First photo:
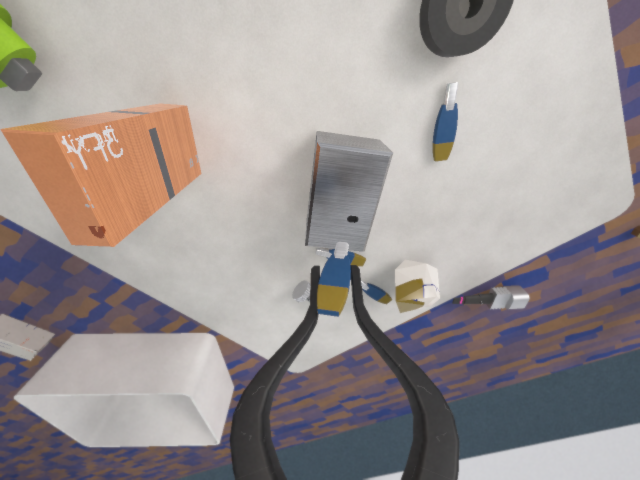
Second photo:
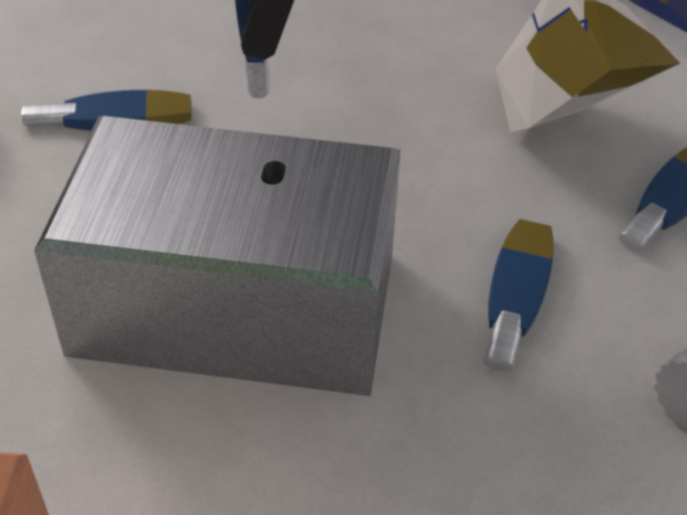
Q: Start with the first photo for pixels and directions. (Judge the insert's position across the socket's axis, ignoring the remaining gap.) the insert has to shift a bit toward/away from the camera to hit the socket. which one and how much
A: away, 3 mm
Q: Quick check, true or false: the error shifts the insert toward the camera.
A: True
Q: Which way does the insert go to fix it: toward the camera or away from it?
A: Away from the camera, 3 mm.
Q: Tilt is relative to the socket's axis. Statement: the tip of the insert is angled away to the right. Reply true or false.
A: true
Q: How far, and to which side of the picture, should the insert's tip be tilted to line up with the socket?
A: 12° to the left
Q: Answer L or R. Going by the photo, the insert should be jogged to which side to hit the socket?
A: R
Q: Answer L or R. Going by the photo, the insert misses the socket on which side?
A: L
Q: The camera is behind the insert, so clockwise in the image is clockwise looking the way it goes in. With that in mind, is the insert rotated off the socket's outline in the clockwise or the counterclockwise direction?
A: It's rotated off in the counterclockwise direction.
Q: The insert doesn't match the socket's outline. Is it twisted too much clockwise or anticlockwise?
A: anticlockwise
